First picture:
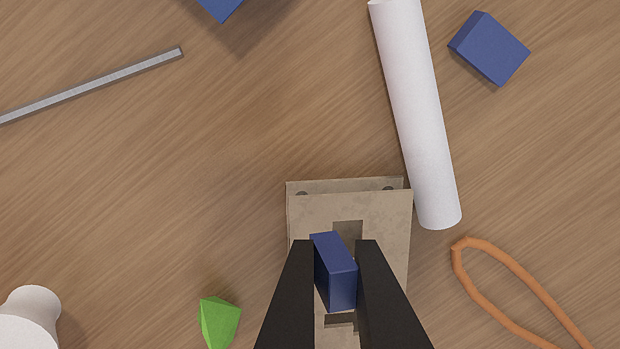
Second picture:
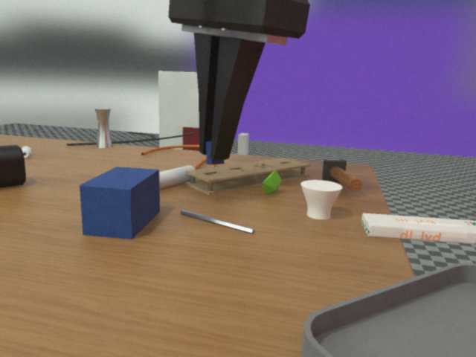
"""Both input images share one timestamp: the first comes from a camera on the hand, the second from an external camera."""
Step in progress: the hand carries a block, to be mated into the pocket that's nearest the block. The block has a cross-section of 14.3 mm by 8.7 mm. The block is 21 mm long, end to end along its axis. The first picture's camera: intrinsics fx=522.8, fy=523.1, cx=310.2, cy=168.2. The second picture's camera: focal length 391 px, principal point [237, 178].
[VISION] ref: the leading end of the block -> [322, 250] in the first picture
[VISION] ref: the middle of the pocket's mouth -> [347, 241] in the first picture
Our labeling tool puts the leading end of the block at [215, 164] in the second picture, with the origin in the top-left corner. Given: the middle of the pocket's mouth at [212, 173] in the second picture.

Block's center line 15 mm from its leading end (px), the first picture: [336, 278]
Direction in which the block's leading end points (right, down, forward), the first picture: [-0.26, -0.41, 0.87]
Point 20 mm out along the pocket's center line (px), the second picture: [213, 153]
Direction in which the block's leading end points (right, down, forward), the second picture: [0.02, 0.99, 0.12]
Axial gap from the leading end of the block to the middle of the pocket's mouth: 11.9 mm
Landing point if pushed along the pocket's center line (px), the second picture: [215, 176]
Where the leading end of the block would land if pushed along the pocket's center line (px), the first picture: [317, 232]

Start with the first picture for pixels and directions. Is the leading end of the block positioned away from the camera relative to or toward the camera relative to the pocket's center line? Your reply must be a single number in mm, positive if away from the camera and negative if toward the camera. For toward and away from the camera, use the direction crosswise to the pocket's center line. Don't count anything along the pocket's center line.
-7.2

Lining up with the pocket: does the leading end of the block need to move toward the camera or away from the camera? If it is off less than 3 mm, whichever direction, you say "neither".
Away

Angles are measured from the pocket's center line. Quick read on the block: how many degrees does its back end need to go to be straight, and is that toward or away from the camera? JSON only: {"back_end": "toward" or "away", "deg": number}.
{"back_end": "toward", "deg": 5}

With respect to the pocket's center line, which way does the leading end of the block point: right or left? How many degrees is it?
7° left

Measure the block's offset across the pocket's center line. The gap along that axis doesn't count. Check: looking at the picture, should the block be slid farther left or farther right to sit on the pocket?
Farther right

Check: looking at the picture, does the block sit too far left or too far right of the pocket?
Too far left
